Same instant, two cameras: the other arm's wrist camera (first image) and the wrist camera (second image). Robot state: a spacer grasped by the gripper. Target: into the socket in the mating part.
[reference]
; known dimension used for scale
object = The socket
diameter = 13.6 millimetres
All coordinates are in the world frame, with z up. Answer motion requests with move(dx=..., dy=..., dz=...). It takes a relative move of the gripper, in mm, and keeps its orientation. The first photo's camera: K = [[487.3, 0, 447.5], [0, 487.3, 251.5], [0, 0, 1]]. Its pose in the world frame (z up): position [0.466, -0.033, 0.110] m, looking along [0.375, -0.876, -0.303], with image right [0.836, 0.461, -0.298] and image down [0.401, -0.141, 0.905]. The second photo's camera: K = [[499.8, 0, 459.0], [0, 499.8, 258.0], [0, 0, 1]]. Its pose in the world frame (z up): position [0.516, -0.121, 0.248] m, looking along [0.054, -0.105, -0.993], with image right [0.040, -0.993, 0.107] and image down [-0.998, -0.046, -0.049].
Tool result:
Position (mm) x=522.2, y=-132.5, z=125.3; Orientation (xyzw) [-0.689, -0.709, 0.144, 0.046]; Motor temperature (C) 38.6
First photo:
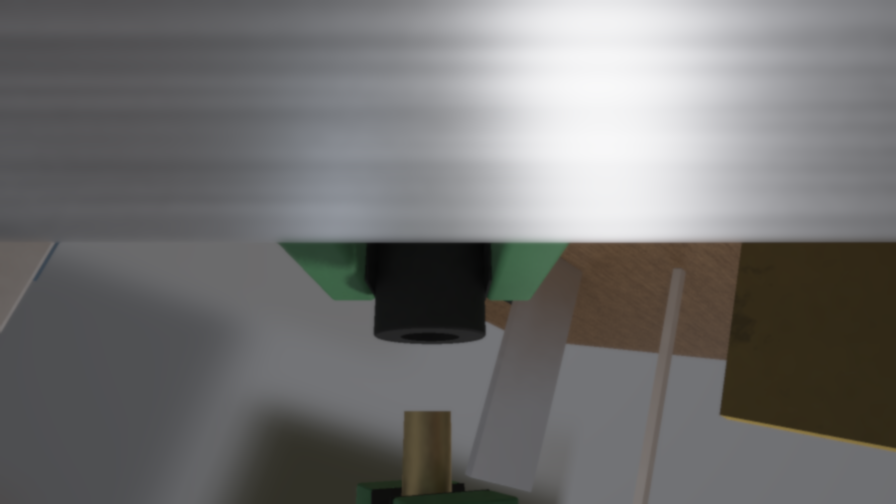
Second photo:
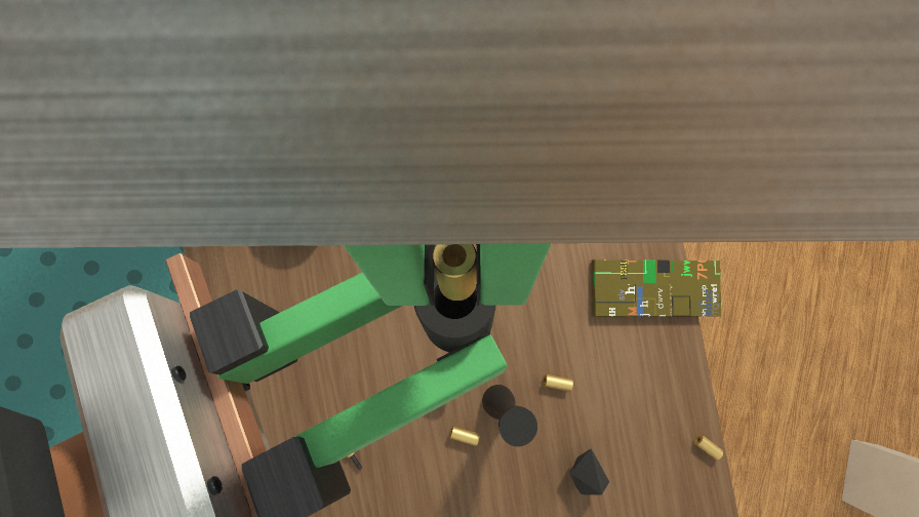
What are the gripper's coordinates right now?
x=522.2, y=-132.5, z=125.3
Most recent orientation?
[-0.689, -0.709, 0.144, 0.046]
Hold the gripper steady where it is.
move(dx=0.0, dy=0.0, dz=0.0)
